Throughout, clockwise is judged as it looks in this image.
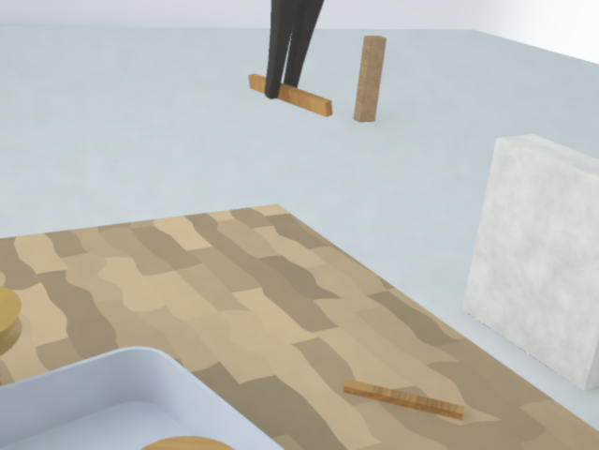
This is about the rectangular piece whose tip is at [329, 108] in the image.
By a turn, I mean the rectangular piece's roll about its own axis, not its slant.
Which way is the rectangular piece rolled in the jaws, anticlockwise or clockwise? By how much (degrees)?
16° anticlockwise
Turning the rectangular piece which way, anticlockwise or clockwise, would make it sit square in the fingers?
clockwise
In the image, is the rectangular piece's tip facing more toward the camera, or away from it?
toward
